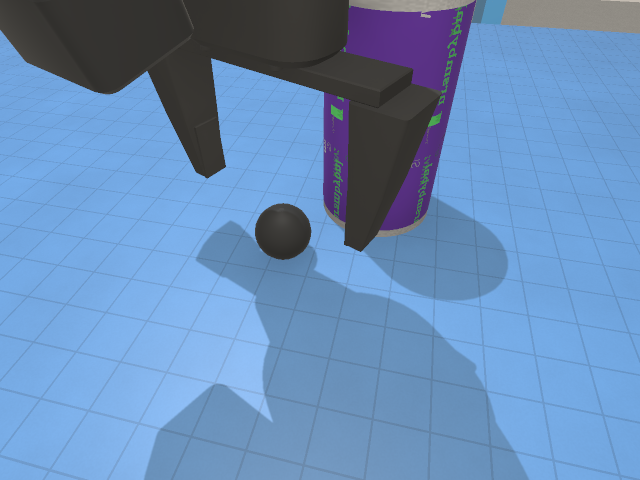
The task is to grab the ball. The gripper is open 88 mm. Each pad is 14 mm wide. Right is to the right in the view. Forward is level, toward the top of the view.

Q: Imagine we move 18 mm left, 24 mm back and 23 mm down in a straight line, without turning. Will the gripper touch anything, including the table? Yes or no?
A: No
